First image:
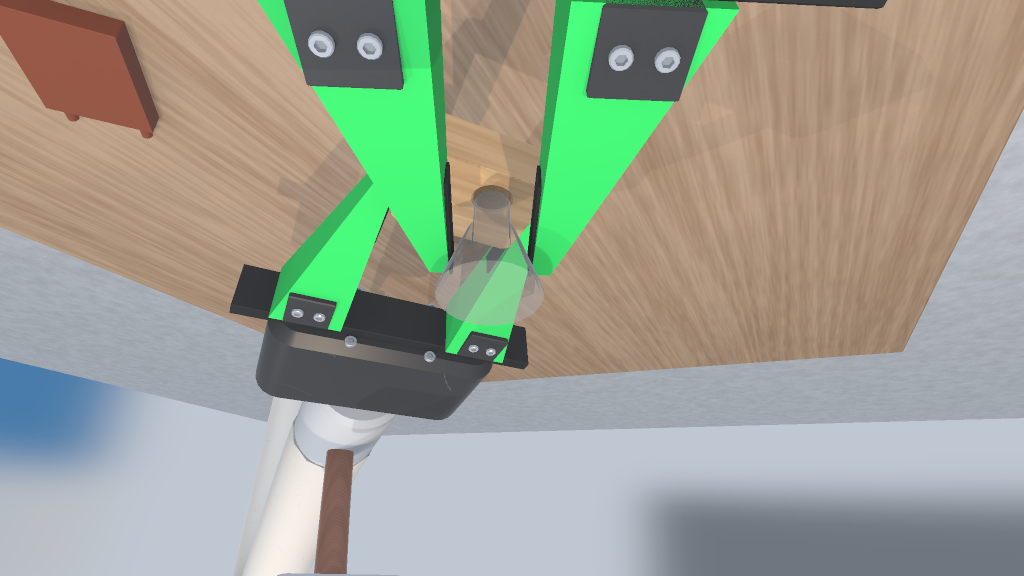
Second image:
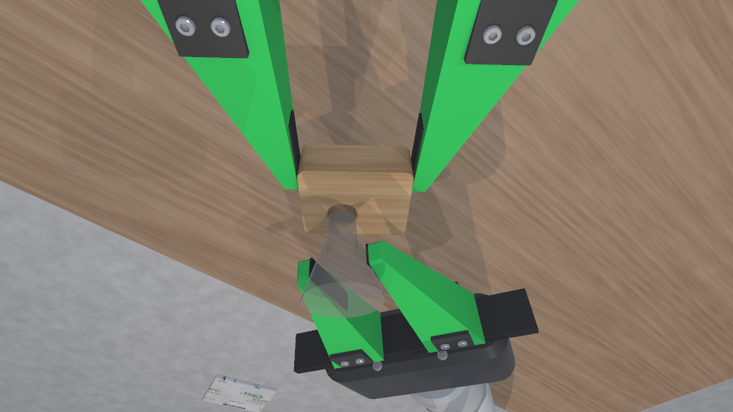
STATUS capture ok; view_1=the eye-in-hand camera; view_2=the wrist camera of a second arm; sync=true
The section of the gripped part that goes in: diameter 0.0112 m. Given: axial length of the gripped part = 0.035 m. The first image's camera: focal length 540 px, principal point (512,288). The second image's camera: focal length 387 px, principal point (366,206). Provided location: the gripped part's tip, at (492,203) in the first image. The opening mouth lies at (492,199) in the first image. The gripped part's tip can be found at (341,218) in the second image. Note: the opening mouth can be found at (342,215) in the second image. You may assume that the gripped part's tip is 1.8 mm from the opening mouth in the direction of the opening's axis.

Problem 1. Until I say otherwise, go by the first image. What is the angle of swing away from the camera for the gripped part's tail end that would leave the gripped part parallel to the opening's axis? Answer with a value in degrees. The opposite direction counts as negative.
7

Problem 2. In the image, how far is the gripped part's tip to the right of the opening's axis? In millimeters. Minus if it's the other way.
0.1

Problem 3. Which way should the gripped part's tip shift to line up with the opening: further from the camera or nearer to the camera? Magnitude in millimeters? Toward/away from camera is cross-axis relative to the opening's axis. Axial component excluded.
0.0 mm

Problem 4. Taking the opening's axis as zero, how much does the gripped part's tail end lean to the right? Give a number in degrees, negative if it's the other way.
0
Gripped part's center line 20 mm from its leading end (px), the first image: (490,252)
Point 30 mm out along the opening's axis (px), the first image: (489,282)
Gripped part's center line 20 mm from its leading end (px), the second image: (342,262)
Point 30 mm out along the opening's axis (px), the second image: (339,278)
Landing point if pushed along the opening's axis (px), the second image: (342,215)
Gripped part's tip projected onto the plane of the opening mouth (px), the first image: (492,199)
